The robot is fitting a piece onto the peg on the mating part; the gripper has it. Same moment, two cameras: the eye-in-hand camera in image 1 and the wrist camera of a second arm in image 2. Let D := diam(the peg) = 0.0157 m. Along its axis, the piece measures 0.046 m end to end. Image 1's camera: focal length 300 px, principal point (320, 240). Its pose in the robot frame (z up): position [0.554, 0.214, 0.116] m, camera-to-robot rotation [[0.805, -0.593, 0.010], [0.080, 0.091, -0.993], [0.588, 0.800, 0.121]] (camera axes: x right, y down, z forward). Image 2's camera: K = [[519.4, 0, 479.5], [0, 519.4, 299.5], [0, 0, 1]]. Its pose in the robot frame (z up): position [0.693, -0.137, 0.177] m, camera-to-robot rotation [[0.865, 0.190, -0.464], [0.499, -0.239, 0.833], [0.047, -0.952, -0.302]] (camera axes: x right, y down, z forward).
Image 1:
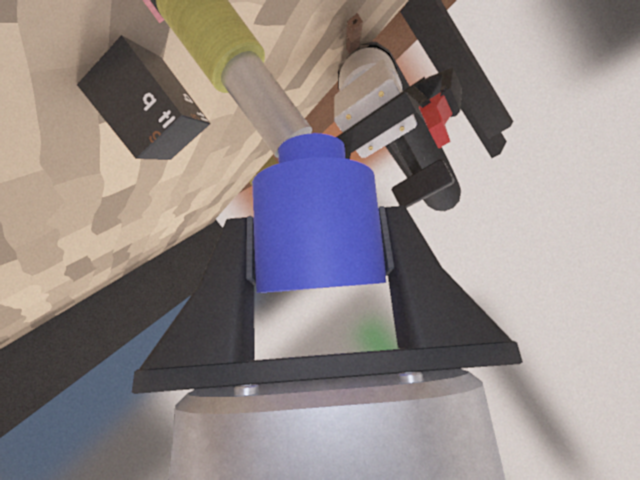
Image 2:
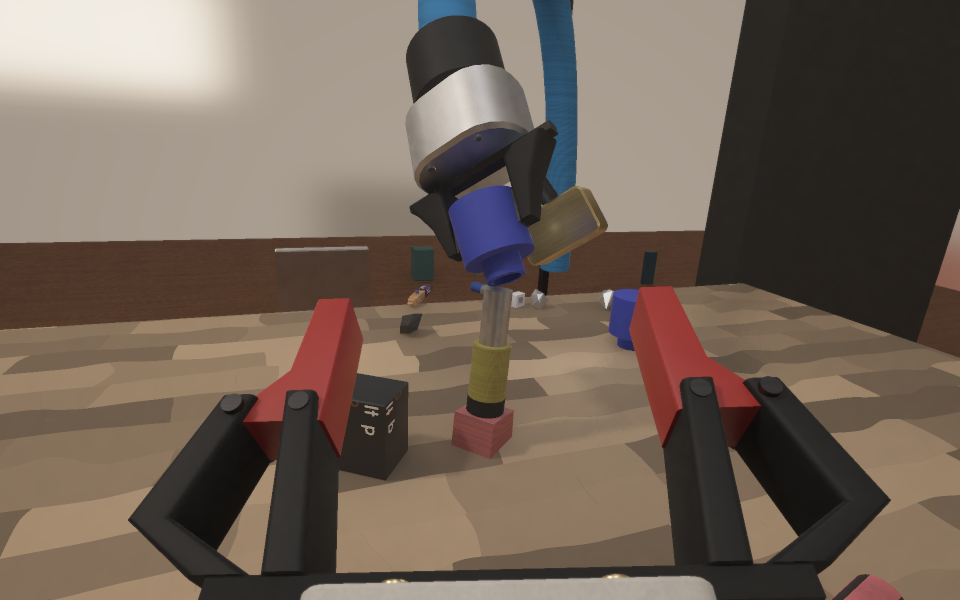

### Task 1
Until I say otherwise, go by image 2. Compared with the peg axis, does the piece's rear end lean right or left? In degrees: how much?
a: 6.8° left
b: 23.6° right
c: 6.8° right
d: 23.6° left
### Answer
d
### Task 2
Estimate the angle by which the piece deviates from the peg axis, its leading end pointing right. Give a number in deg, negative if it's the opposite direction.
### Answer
23.6
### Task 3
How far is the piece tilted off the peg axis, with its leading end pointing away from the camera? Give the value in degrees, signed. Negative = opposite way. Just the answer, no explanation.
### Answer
-24.3
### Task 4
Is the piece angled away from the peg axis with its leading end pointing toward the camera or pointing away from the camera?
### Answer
Toward
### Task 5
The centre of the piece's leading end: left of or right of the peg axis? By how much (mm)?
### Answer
3.7 mm right
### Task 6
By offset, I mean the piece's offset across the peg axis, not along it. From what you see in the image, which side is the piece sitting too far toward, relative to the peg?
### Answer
The right
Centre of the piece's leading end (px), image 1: (311, 149)
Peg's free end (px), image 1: (293, 142)
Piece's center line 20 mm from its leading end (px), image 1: (315, 206)
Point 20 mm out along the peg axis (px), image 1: (327, 189)
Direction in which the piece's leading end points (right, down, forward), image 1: [-0.07, -0.98, 0.17]
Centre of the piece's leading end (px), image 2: (506, 279)
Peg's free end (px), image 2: (498, 289)
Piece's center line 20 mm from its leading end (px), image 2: (495, 245)
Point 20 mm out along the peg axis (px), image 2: (502, 253)
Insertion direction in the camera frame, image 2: [-0.10, 0.97, 0.20]
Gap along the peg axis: 6.1 mm
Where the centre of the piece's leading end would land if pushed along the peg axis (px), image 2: (505, 290)
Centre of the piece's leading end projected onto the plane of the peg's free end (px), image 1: (300, 135)
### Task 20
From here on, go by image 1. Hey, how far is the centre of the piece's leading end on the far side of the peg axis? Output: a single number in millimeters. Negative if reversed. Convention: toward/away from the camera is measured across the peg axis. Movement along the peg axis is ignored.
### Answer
-1.5
